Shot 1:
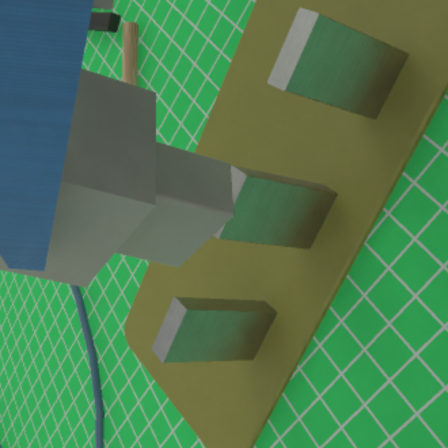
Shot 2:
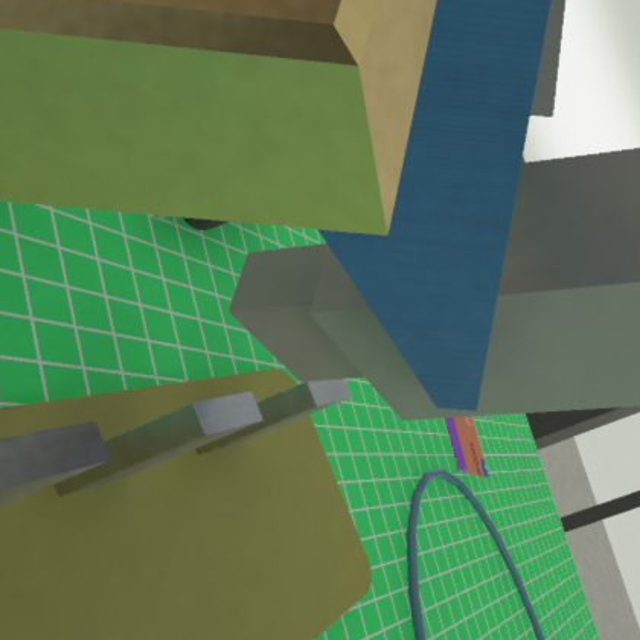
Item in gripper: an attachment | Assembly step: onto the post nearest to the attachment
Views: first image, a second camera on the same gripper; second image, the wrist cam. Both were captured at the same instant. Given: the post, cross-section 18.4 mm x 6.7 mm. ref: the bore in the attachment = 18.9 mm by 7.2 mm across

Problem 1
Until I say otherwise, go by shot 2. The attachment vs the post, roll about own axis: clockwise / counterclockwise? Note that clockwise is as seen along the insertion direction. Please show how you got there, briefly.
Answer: Across its leading end, its midline runs from (266, 350) to (284, 291)
Matched to the post, that would run from (279, 356) to (271, 284)
So it's rolled about 35° clockwise
Final answer: Clockwise
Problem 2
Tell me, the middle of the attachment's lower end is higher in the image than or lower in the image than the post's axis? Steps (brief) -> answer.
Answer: Leading end at (275, 320), post at (229, 412)
Gap along the axis ≈ 17.1 mm
Pushed straight on, it lands at (205, 352)
Its miss has a component of 65.0 px up in the image
Scale that way ≈ 5.07 px/mm
Offset = 65.0 / 5.07 = 12.8 mm
Final answer: Higher
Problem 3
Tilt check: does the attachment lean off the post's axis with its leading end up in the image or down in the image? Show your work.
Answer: Leading end at (275, 320)
50 mm back along its center line: (523, 297)
If it were straight, that would be at (503, 217)
The difference has a component of 80.6 px down in the image
At about 5.58 px/mm, that's 80.6 / 5.58 = 14.4 mm
Its back end leans asin(14.4 / 50) = 17° that way, so its leading end points up in the image
Final answer: Up
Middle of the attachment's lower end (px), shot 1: (203, 217)
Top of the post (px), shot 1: (224, 202)
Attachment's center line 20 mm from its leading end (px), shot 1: (122, 196)
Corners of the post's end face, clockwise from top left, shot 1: (231, 164), (247, 175), (218, 239), (203, 227)
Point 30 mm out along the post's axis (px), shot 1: (130, 187)
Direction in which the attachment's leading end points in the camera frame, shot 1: [0.93, 0.22, 0.31]
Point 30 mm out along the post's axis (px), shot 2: (356, 358)
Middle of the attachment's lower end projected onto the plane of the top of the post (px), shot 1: (256, 225)
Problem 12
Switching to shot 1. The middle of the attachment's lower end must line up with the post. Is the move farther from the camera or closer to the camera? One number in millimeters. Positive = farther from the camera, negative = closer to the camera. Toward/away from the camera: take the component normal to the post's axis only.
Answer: 12.2
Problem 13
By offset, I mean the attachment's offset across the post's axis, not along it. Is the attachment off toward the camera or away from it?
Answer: toward
